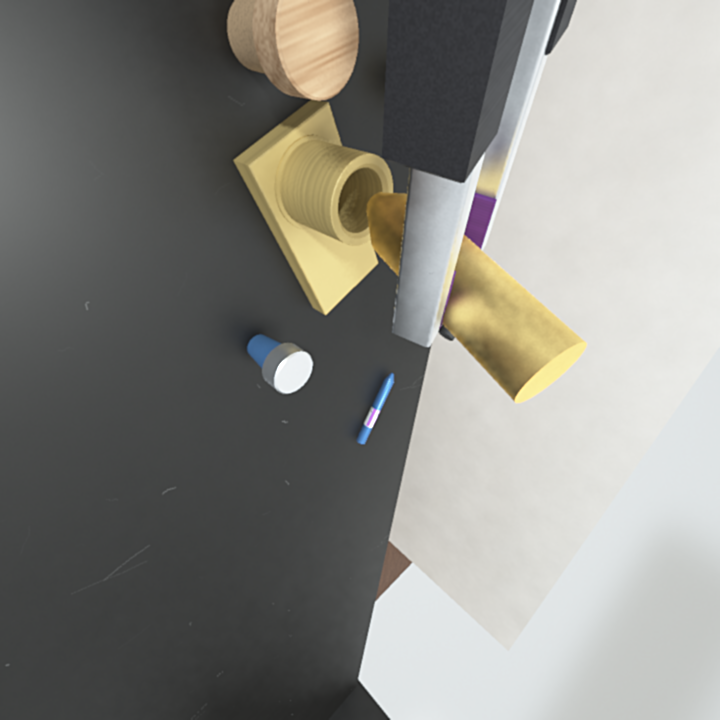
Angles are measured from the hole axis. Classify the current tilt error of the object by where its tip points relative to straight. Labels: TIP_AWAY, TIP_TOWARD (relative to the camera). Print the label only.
TIP_AWAY

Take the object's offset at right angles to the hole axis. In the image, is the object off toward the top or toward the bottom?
Top

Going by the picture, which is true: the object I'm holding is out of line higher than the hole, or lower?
higher

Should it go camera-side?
No.

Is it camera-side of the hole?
Yes.

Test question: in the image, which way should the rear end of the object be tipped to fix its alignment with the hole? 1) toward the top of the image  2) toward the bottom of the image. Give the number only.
1
